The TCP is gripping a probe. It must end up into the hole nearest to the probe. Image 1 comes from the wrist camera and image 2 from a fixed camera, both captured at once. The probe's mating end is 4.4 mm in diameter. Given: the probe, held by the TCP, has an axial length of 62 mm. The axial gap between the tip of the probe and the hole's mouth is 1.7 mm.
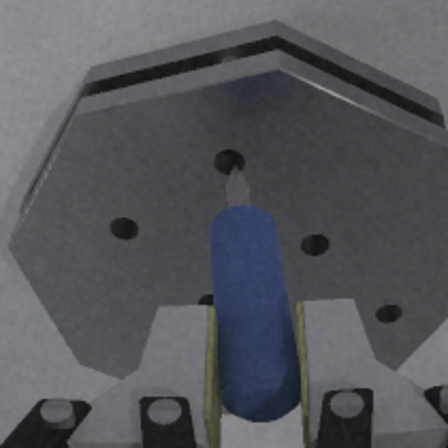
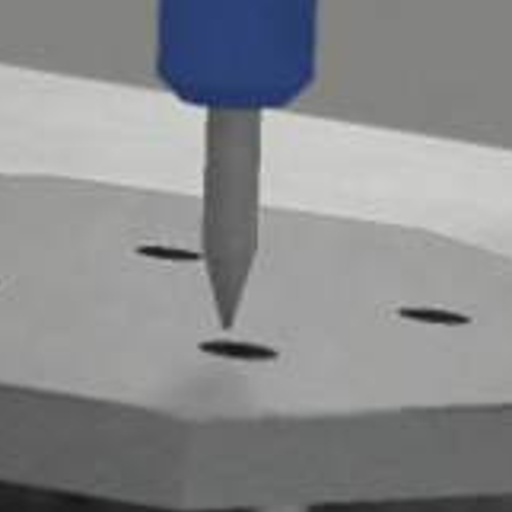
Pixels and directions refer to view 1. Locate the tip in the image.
(235, 166)
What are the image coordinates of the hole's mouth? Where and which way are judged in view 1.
(229, 162)
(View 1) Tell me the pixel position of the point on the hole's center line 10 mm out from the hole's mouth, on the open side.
(228, 192)
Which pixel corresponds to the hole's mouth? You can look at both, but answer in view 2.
(238, 350)
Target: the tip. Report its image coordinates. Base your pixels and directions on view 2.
(226, 329)
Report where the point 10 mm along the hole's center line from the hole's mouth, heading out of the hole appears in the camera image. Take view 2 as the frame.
(252, 226)
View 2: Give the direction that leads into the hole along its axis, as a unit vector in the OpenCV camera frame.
[-0.11, 0.99, 0.09]
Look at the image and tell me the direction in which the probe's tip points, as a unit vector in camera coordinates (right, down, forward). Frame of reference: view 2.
[-0.04, 0.99, 0.12]
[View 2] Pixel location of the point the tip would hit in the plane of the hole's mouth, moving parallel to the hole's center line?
(224, 350)
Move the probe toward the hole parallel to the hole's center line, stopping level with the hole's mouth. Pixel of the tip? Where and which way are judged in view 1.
(235, 161)
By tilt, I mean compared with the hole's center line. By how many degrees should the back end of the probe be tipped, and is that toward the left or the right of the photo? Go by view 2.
4°, toward the right.
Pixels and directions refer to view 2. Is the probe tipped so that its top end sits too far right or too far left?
left
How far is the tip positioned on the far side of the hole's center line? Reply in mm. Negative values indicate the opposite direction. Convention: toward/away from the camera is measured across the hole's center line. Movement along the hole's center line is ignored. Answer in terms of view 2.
0
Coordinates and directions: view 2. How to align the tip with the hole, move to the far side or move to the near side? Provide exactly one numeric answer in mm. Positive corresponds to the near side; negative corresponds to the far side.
0
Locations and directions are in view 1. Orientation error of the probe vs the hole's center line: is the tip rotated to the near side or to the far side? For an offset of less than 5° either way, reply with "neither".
neither
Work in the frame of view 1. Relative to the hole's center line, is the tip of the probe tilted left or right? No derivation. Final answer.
left
